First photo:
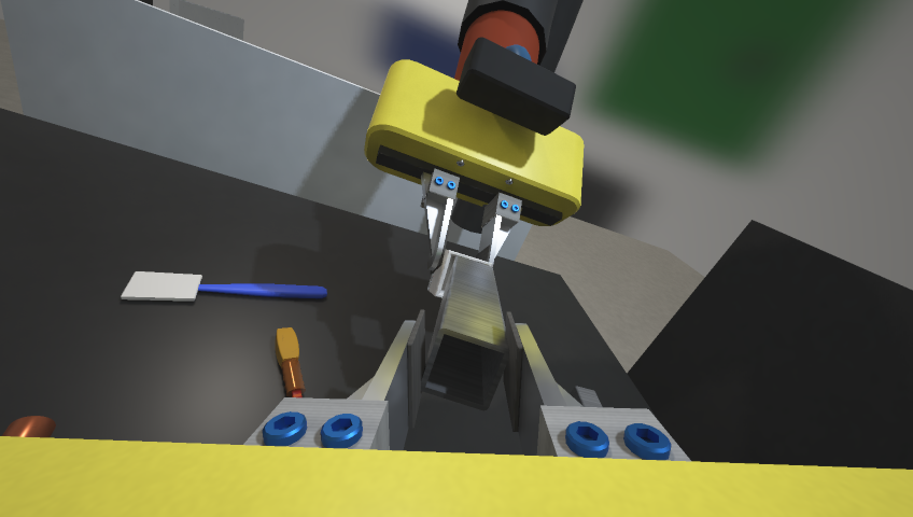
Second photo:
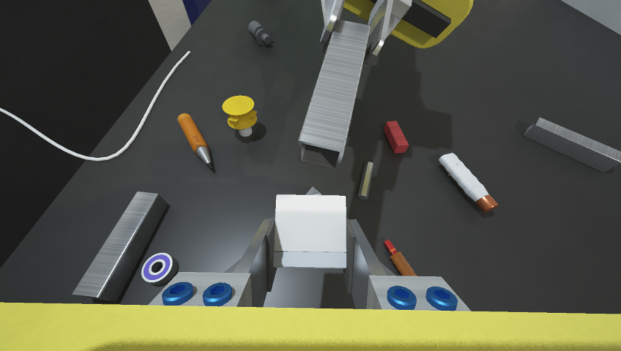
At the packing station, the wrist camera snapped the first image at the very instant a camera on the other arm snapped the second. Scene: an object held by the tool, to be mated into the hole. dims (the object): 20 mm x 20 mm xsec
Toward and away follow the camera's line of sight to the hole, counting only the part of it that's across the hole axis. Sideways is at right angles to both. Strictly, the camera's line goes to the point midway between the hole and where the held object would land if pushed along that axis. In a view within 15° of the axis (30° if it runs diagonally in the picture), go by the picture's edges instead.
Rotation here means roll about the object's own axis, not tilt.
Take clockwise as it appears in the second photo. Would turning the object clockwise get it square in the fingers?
yes

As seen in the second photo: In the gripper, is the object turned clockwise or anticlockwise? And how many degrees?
18 deg anticlockwise

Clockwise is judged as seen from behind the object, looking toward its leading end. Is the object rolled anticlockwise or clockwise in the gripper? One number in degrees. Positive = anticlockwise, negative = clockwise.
-18

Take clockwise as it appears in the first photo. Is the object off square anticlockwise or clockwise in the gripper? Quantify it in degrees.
18 deg clockwise

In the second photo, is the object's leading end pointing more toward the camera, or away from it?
toward
